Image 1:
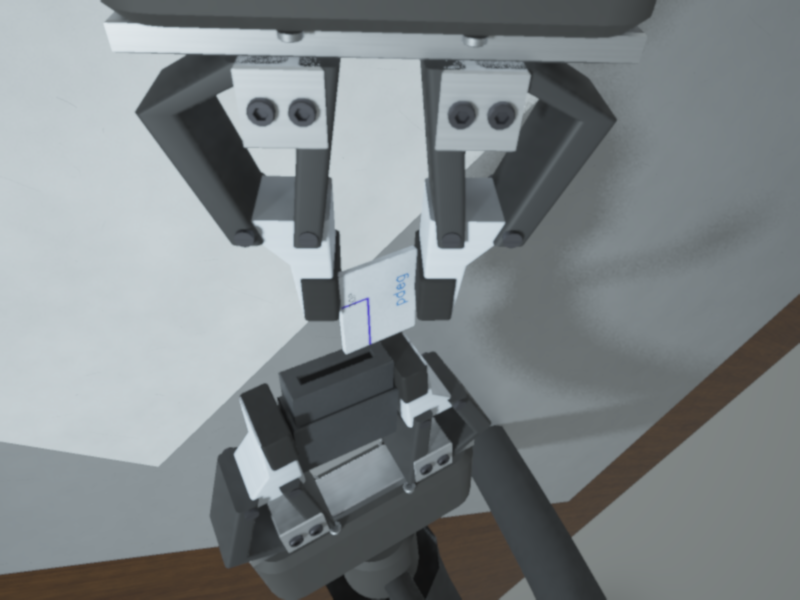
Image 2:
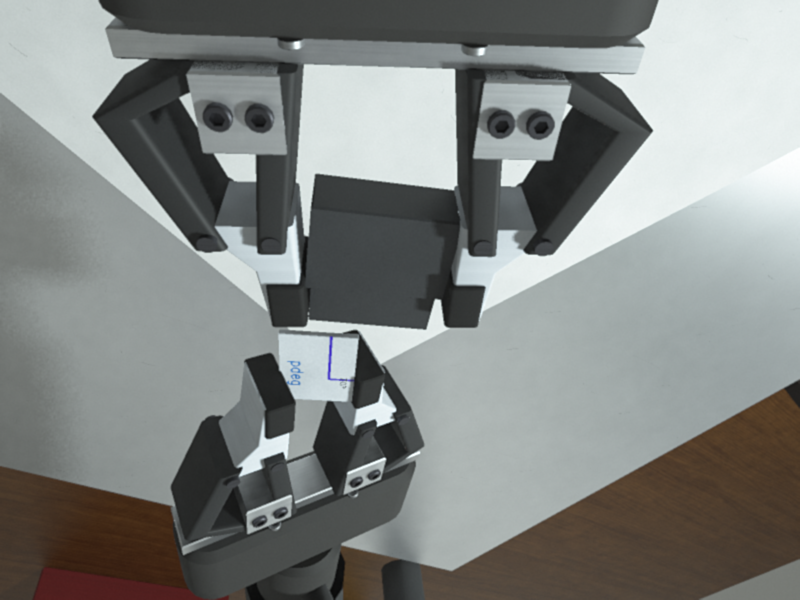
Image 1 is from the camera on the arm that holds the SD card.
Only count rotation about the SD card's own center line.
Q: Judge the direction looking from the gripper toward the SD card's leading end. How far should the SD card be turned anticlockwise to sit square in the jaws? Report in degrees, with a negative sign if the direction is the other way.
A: -27

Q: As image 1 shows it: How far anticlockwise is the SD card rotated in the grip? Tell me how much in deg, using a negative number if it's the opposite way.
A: 27

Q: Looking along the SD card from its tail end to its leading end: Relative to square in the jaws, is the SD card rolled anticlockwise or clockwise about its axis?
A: anticlockwise

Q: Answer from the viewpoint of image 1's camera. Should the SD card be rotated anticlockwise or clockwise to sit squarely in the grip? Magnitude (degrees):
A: 27 deg clockwise
